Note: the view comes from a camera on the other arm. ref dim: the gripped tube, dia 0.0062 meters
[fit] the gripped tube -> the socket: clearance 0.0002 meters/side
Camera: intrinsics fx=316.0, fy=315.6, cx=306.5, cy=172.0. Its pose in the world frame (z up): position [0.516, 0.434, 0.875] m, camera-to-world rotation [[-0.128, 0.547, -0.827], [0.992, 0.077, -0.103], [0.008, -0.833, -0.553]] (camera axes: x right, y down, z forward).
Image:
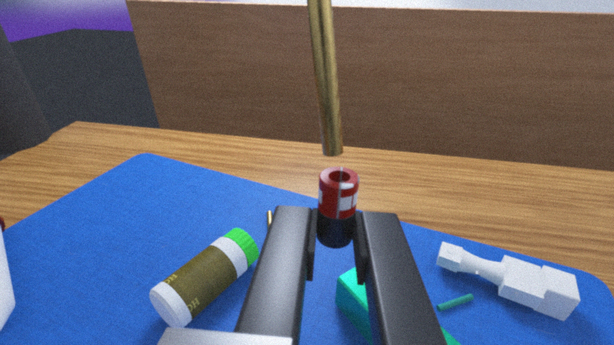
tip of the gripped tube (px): (333, 152)
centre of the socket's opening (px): (339, 176)
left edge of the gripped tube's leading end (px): (322, 153)
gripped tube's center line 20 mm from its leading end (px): (326, 84)
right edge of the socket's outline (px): (350, 177)
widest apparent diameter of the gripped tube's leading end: 21 px
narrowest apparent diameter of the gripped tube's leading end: 7 px
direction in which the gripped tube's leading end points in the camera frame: [0.12, 0.91, 0.40]

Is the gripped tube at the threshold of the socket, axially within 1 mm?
no
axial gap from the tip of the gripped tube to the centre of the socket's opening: 5.4 mm
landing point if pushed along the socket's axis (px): (332, 168)

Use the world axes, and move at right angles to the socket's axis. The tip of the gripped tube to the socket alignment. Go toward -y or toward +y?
+y

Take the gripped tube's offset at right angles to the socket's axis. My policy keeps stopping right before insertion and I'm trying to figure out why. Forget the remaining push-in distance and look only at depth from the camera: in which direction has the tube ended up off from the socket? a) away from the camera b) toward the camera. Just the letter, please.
a

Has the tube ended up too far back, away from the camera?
Yes

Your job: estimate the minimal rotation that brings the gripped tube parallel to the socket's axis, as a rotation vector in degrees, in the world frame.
[-9, 7, 0]

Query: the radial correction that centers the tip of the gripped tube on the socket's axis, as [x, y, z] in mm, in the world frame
[4.2, 2.4, 0.1]

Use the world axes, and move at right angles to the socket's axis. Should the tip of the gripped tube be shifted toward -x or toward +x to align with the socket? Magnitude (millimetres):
4.2 mm +x

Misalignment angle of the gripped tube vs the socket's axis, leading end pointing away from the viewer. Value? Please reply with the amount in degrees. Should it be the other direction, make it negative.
-7

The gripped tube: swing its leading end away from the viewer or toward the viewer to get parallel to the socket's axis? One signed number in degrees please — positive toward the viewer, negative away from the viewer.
-7
